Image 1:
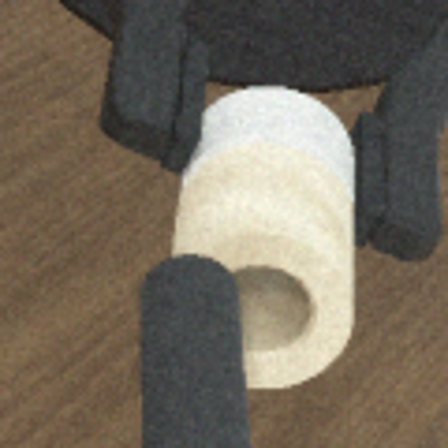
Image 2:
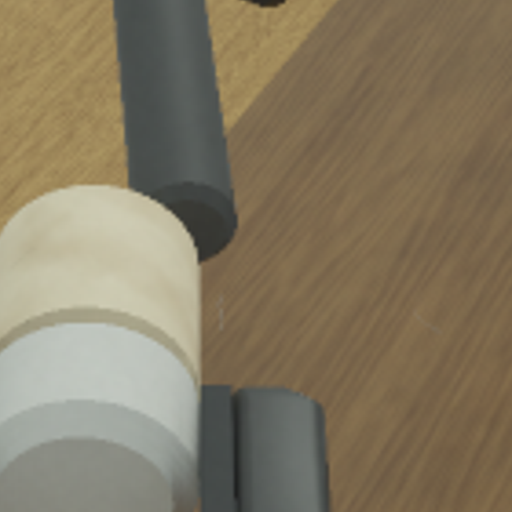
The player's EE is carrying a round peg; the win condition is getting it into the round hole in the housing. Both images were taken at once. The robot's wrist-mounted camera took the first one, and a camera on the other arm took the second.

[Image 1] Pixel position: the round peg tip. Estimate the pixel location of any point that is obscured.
[189, 289]

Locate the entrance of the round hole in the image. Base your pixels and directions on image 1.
[259, 313]

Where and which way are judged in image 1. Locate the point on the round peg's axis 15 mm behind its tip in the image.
[194, 404]

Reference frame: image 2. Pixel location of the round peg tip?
[185, 231]

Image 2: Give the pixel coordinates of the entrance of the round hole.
[95, 269]

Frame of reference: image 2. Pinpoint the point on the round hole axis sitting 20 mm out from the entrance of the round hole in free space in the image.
[104, 117]

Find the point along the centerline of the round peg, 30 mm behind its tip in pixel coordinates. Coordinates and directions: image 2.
[159, 9]

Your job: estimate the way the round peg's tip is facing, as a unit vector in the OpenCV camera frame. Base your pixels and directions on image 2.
[0.07, 0.62, -0.78]

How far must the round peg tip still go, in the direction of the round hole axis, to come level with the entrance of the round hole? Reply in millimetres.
2.7 mm

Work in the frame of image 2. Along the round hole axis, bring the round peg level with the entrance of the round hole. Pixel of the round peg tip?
[185, 254]

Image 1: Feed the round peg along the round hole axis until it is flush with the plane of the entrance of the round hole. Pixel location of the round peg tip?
[191, 270]

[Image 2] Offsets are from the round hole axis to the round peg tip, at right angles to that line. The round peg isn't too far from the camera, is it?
No, it isn't.

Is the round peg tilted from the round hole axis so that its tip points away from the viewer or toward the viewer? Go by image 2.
away

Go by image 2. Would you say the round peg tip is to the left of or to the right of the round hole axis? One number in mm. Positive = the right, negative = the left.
6.4

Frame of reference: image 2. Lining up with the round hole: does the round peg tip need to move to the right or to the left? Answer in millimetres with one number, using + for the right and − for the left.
-6.4

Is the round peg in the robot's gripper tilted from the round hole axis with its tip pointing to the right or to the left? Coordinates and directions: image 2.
right

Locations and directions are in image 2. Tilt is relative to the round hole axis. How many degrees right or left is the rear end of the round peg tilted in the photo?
4° left.
